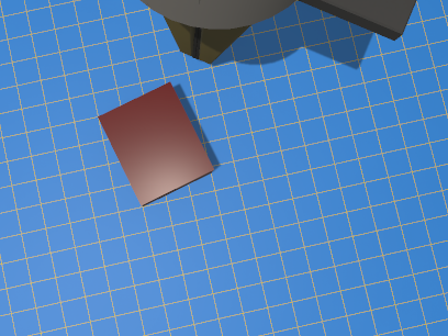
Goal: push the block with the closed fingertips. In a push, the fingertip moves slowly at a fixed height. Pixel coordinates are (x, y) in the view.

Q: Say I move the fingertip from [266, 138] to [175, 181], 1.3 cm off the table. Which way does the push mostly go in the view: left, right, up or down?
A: left

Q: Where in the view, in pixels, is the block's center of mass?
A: [156, 146]

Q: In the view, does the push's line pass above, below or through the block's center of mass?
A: Below it

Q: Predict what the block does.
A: It slides, and turns clockwise by about 40° (seen from above).
